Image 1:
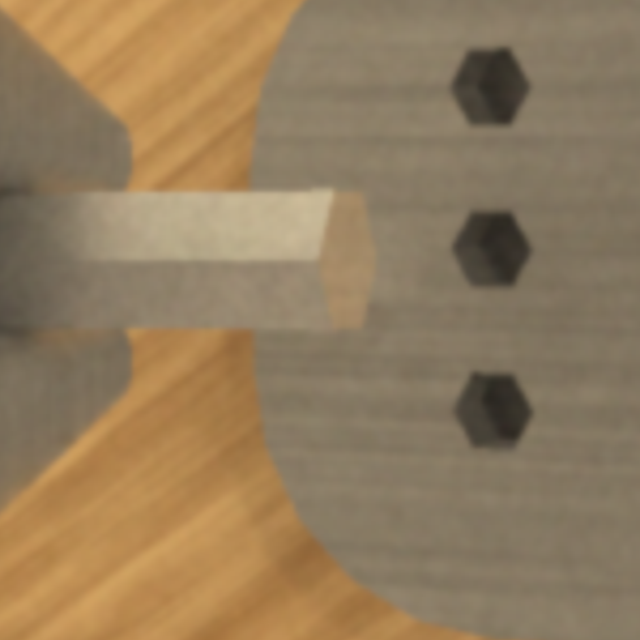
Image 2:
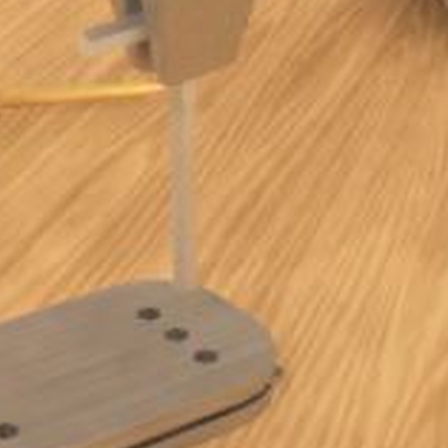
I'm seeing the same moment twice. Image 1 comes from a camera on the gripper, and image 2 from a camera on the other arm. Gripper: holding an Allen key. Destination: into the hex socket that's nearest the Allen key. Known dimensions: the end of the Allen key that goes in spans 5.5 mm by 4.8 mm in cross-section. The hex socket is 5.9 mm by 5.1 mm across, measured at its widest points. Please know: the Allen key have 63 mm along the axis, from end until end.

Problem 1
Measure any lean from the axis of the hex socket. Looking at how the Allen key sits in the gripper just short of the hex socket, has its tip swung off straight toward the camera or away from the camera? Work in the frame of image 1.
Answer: Its tip has swung 5° away from the camera.
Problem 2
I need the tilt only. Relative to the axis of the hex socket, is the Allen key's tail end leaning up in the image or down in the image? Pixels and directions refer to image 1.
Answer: Up
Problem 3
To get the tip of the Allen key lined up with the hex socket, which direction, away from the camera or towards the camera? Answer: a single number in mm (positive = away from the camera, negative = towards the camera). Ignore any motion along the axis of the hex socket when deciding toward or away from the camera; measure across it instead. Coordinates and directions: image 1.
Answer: -2.0
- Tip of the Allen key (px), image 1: (390, 260)
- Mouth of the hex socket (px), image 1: (491, 249)
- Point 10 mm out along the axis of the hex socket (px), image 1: (428, 259)
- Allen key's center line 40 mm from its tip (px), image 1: (79, 260)
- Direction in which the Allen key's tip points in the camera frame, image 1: [0.29, 0.00, 0.96]
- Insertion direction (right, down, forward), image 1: [0.36, -0.06, 0.93]
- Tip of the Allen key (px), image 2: (185, 286)
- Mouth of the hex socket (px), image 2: (176, 334)
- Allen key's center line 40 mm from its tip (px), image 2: (182, 114)
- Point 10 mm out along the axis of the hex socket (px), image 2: (177, 293)
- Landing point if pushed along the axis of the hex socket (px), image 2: (184, 331)
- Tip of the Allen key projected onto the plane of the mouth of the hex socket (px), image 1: (462, 249)
